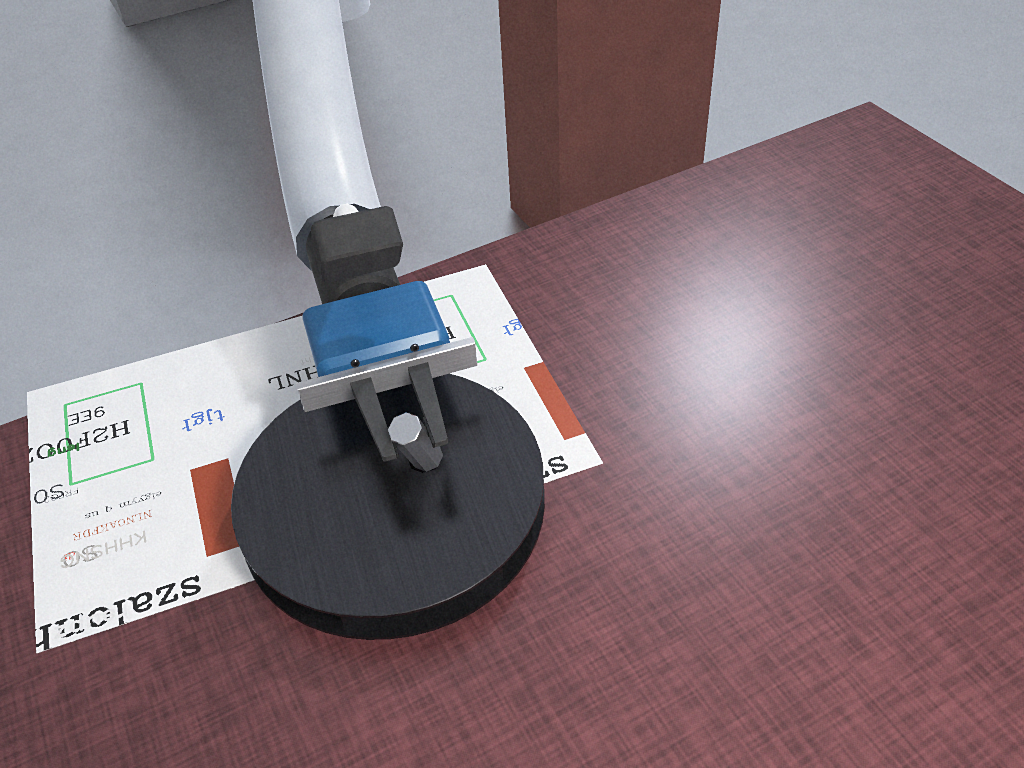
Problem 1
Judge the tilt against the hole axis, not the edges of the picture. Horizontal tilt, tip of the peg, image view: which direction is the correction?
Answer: Left
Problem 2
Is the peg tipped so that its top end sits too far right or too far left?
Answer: left
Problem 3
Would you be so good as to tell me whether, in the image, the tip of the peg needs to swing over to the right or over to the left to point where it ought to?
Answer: It needs to swing 12° over to the left.
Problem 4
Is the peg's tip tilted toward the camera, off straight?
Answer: No.
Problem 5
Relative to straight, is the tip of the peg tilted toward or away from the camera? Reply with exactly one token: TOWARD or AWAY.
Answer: AWAY
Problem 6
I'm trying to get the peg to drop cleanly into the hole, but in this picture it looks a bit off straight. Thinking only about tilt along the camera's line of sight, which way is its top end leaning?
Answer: Toward the camera
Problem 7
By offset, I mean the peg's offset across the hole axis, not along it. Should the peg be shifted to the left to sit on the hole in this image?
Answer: Yes
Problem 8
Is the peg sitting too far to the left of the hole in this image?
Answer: No
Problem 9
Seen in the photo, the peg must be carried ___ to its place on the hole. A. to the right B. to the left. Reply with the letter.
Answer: B
